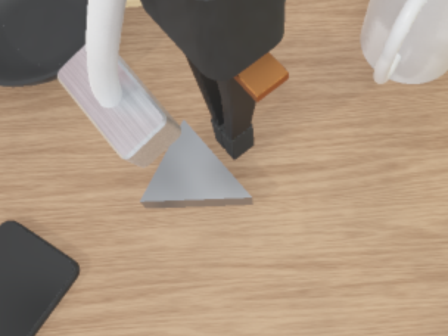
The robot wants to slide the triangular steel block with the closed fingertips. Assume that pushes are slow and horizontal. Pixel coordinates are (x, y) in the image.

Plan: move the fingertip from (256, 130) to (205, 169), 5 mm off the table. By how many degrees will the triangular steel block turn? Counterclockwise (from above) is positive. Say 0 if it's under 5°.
0
